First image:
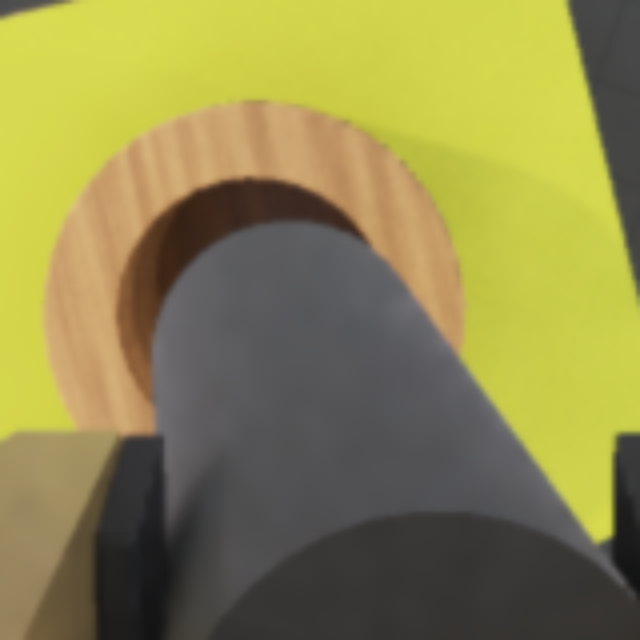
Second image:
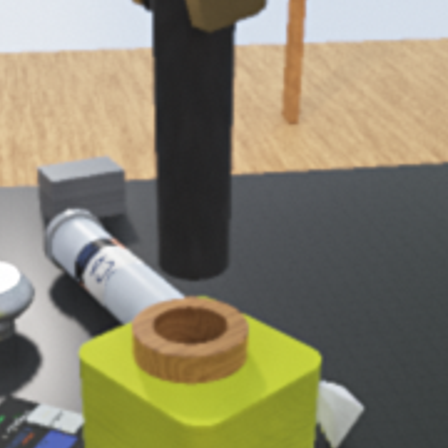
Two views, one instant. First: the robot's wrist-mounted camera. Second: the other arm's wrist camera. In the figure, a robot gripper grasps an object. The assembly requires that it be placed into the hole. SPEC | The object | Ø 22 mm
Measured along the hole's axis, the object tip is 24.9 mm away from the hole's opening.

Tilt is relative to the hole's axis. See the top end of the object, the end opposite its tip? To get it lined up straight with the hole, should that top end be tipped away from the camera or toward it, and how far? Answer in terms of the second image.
Away from the camera, 6 degrees.
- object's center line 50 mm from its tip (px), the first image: (336, 495)

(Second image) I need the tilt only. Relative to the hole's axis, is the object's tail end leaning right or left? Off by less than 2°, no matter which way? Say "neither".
neither

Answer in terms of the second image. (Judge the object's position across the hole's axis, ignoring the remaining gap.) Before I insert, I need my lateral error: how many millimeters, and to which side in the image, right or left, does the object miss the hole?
0.9 mm, right

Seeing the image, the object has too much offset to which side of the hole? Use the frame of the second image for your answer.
The right
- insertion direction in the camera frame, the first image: [0.02, 0.01, 1.00]
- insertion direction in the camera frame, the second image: [-0.01, 0.87, 0.50]
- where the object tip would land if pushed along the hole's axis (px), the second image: (193, 331)
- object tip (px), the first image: (289, 358)
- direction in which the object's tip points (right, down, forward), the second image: [0.00, 0.81, 0.59]
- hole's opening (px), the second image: (190, 324)

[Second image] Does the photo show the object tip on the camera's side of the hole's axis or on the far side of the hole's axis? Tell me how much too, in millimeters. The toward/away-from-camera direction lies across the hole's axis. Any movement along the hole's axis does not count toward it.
camera's side, 4.1 mm

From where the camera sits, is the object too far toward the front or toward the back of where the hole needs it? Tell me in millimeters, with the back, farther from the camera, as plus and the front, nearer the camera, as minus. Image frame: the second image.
-4.1 mm
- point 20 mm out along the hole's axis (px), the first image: (242, 335)
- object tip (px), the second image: (193, 261)
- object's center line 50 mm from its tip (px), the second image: (193, 106)
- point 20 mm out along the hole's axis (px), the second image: (190, 269)
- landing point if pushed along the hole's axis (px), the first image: (298, 328)
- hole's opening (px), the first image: (253, 313)

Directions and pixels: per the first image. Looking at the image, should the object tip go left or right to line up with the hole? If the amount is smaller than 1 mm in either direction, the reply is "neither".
left

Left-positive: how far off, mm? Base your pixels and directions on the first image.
-4.0 mm
